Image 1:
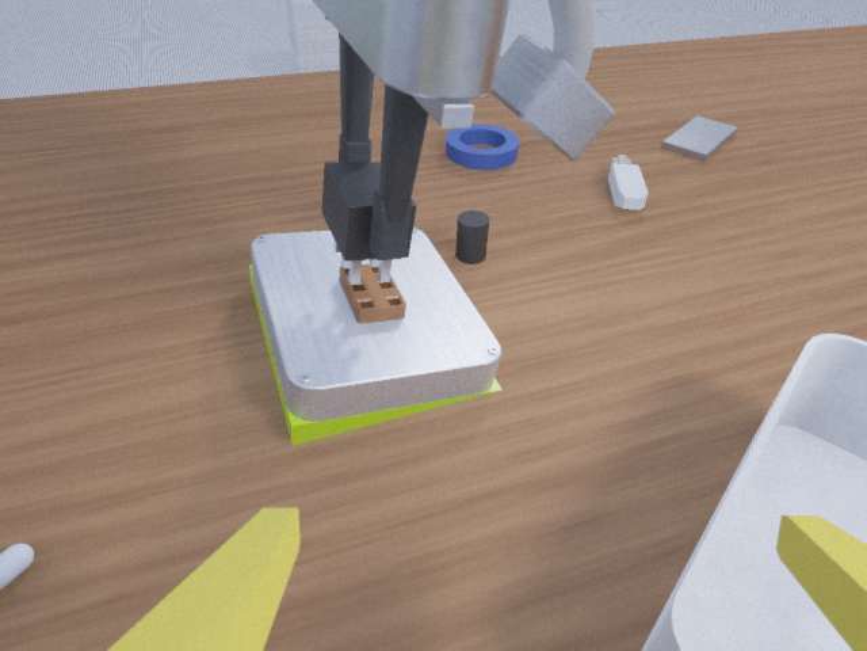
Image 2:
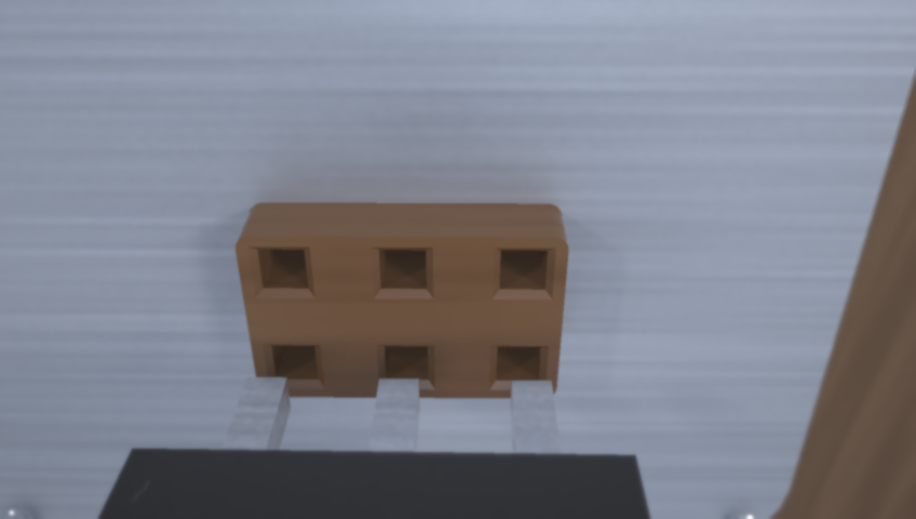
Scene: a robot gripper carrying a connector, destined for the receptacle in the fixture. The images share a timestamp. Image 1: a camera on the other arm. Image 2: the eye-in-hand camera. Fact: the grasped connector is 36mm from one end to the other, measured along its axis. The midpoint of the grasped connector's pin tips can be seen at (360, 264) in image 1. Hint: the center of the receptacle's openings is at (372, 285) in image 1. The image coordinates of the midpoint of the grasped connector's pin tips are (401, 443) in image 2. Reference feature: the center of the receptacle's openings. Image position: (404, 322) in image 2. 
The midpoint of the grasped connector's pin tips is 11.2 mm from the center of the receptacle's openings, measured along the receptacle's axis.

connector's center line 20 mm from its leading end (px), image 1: (365, 220)
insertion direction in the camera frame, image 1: [-0.14, 0.78, 0.61]
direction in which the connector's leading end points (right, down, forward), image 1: [-0.16, 0.79, 0.59]
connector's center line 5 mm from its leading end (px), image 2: (397, 482)
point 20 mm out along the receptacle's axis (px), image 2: (390, 467)
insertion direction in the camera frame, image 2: [0.01, -0.53, 0.85]
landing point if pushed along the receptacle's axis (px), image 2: (408, 367)
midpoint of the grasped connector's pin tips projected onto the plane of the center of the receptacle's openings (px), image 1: (358, 286)
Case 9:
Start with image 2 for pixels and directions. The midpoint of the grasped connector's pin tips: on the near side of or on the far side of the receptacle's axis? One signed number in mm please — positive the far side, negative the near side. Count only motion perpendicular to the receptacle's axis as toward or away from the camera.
+5.9
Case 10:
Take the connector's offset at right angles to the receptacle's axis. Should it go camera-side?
Yes.
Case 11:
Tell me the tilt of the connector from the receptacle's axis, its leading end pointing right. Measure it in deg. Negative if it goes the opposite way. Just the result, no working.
+0.7
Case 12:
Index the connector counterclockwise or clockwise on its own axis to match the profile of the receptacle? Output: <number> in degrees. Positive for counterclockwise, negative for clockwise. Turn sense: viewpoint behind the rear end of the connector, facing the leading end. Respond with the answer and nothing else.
0.0
